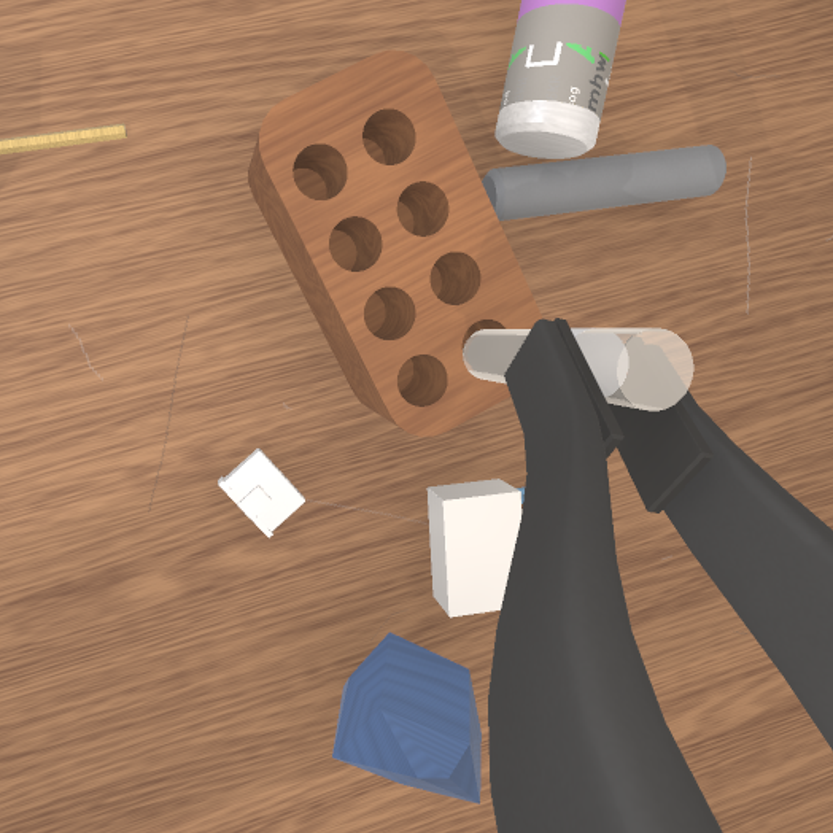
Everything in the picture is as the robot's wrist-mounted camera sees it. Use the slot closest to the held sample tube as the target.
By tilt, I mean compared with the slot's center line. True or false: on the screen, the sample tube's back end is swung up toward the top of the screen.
True
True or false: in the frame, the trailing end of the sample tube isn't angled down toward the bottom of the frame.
True
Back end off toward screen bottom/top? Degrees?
Toward screen top, 2°
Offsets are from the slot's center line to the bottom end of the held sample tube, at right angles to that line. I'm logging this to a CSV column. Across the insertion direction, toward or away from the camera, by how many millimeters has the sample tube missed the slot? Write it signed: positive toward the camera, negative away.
4
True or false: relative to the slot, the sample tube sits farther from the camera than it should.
False
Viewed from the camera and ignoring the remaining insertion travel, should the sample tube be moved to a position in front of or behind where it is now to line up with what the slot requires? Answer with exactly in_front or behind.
behind
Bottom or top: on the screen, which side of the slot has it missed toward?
bottom
